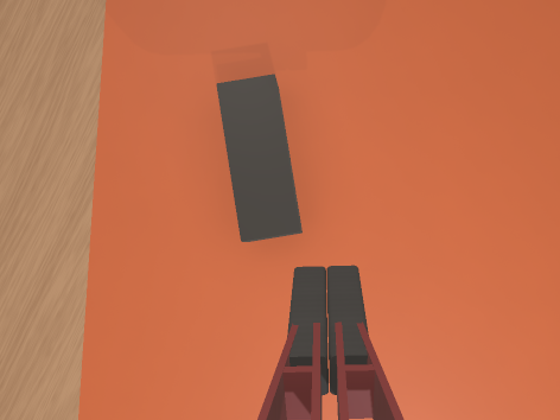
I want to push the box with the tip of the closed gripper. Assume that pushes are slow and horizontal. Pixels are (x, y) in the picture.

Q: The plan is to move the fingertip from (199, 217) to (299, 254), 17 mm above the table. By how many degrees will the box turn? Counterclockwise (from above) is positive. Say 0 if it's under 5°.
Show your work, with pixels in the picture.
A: In the picture, it goes mostly right.
The center of mass is at (260, 160).
The push's line passes below the center of mass.
Pushing right, below the center of mass, turns it counterclockwise.
Answer: 26
